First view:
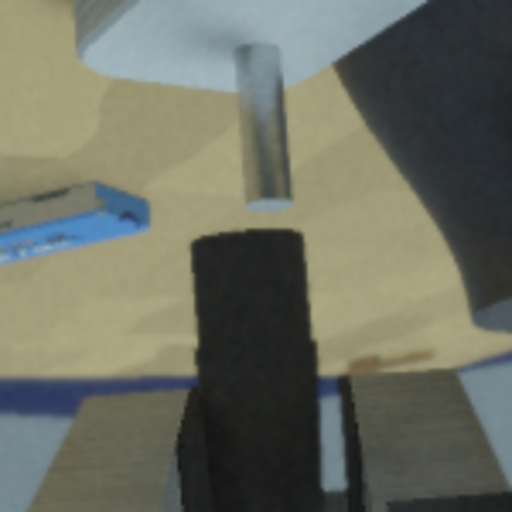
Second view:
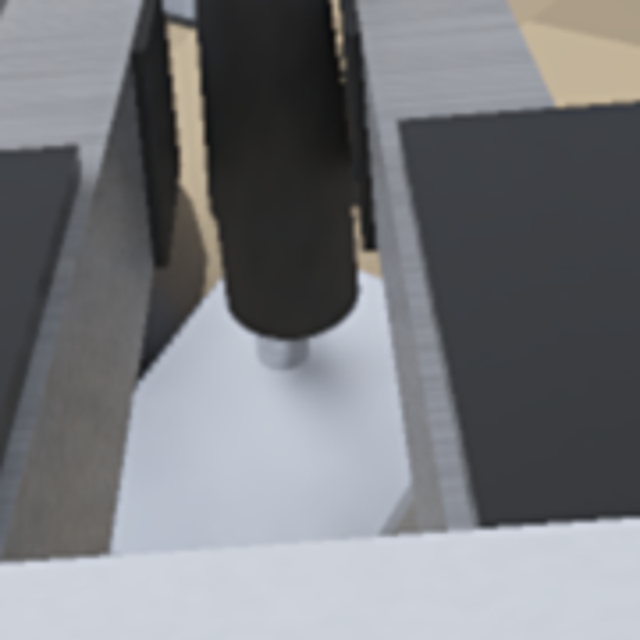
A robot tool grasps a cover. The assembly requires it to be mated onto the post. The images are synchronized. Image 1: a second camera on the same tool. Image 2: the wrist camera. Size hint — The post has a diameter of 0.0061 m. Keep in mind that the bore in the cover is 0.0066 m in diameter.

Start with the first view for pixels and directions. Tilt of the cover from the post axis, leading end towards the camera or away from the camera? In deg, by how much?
Towards, 6°
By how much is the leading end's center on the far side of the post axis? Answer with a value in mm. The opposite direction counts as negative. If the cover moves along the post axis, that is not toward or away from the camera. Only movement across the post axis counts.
-18.1
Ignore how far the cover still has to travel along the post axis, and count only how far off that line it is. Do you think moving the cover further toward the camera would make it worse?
Yes
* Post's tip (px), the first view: (269, 205)
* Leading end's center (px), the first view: (246, 237)
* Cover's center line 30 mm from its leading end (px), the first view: (268, 502)
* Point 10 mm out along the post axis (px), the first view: (275, 282)
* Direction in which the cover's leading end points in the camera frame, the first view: [-0.08, -0.99, 0.07]
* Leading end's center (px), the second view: (292, 295)
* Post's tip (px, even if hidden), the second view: (268, 221)
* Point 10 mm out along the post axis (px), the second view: (260, 154)
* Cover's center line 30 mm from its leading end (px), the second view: (266, 37)
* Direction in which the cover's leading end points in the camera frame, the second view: [0.09, 0.86, 0.50]
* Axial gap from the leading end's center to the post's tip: 8.5 mm
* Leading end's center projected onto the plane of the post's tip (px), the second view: (298, 353)
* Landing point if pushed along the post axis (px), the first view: (241, 165)
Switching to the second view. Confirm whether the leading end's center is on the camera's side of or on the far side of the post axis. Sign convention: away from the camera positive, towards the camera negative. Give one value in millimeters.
-18.2
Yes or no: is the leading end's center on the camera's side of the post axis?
Yes
